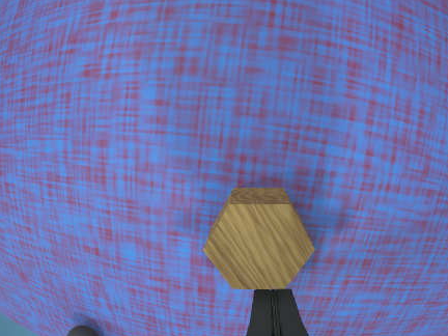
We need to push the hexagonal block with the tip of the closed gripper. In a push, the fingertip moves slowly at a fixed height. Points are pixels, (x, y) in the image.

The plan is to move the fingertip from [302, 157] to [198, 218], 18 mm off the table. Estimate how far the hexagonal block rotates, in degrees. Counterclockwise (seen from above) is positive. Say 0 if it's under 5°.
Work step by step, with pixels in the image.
In the image, it goes mostly left.
The center of mass is at [258, 238]. Projected to the push's height, it's at [259, 243].
The push's line passes above the center of mass.
Pushing left, above the center of mass, turns it counterclockwise.
Answer: 25
